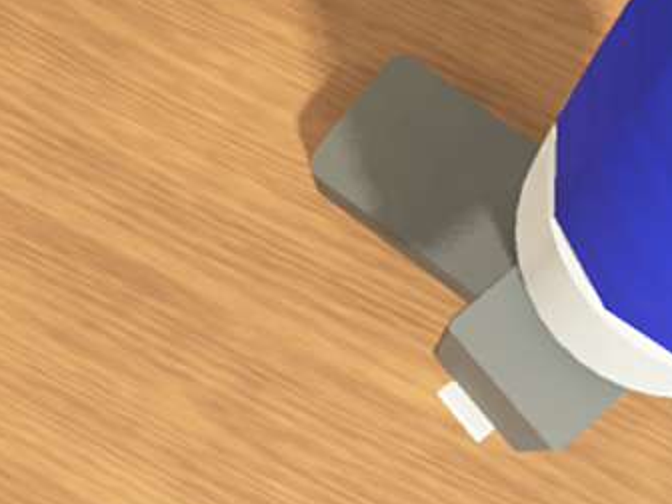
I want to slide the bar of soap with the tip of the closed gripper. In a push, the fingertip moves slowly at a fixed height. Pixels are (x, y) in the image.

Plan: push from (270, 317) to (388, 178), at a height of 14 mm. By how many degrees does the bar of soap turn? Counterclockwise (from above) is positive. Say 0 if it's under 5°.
-19
